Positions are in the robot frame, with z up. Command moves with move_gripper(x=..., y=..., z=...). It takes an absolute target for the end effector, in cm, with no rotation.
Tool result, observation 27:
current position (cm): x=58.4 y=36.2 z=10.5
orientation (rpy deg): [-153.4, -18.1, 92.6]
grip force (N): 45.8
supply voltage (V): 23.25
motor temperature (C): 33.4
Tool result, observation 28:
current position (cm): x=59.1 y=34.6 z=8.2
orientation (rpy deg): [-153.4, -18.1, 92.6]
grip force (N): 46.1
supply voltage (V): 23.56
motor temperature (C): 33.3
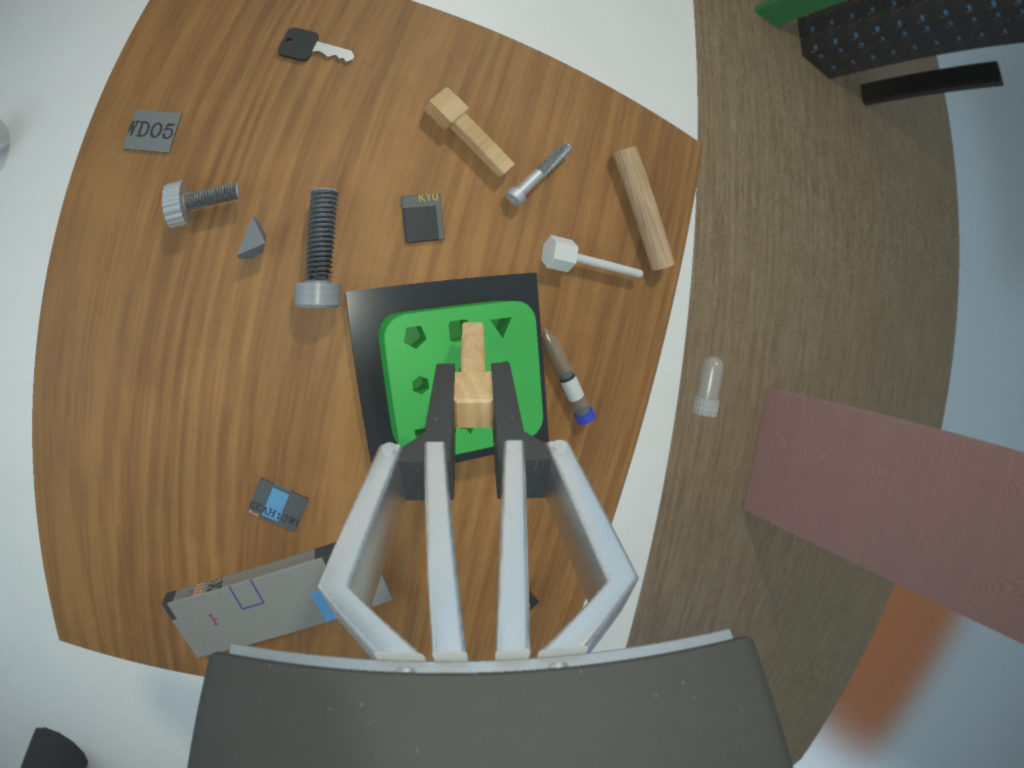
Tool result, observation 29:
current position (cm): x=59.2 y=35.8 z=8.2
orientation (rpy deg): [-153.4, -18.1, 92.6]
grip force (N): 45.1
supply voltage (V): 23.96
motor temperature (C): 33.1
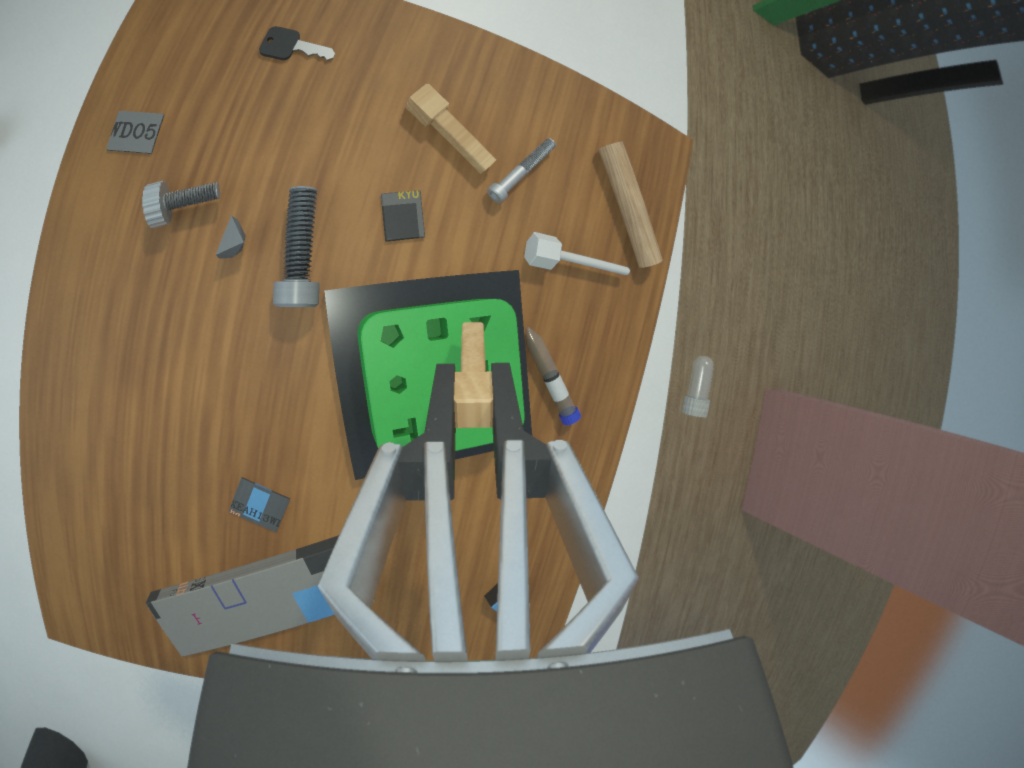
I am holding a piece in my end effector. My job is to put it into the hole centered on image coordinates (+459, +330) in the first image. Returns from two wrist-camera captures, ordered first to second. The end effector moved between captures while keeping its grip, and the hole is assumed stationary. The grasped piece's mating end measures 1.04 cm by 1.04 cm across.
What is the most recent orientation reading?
[-153.4, -18.1, 92.6]
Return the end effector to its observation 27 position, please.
move_gripper(x=58.4, y=36.2, z=10.5)
